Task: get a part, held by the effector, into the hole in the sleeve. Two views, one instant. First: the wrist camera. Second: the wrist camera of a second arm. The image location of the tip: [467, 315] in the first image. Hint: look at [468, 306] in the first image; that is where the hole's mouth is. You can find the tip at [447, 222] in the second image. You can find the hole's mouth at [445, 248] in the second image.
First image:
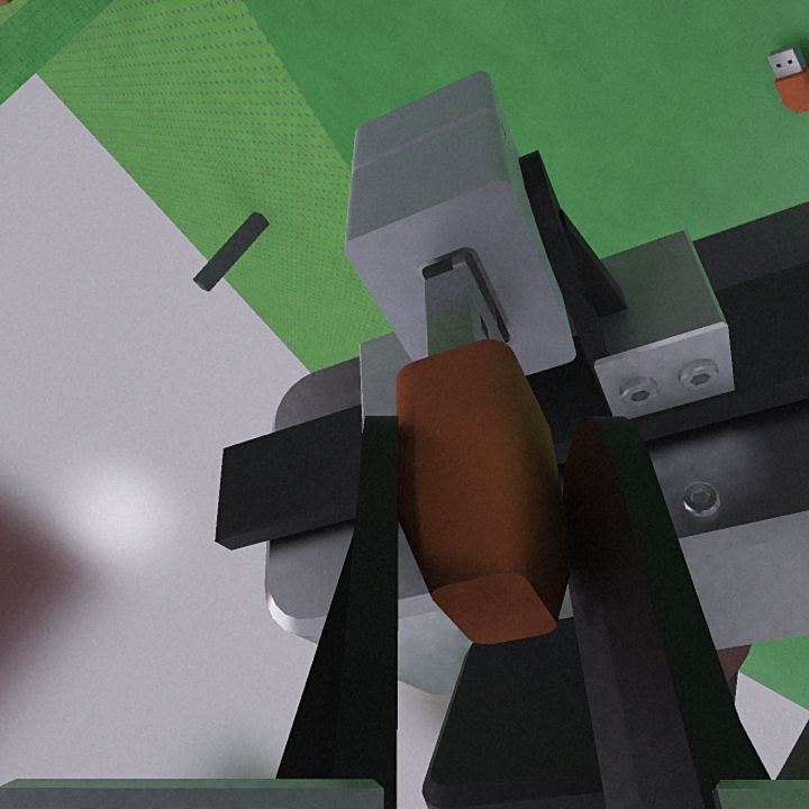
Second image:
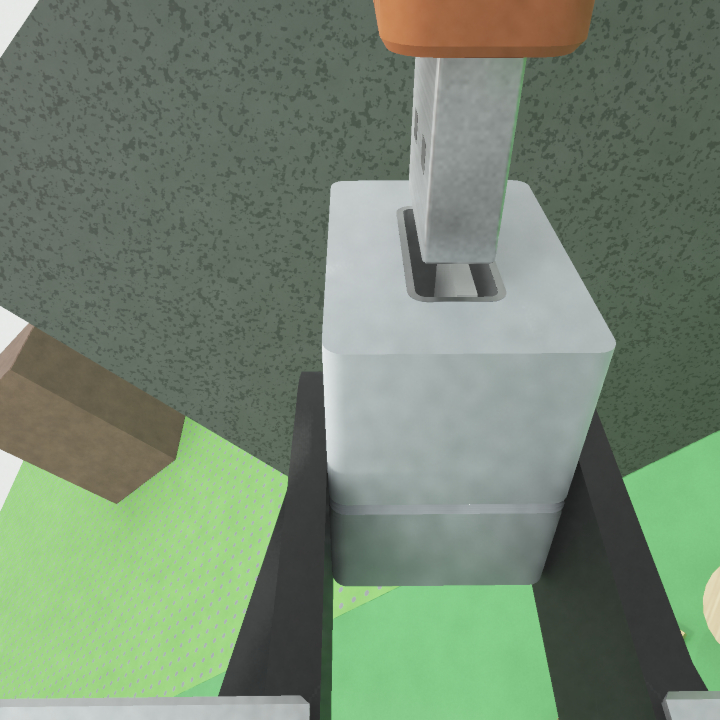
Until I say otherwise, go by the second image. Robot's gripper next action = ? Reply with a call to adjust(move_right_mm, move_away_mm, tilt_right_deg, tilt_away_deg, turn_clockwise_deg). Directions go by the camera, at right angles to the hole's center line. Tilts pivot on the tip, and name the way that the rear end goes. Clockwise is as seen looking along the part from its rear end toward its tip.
adjust(0.1, -0.4, 0, 0, 0)
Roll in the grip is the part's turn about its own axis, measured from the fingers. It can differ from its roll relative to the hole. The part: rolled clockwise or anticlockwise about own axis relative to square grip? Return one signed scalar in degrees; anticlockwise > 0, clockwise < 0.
25
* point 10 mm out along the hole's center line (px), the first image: [474, 376]
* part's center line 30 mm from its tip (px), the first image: [493, 591]
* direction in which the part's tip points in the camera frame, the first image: [0.00, -0.74, 0.67]
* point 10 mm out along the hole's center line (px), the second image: [460, 99]
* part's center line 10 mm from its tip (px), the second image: [462, 65]
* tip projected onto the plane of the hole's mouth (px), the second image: [444, 245]
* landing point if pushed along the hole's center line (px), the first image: [466, 303]
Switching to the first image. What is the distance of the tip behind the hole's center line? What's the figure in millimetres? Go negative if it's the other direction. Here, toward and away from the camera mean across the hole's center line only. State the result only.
0
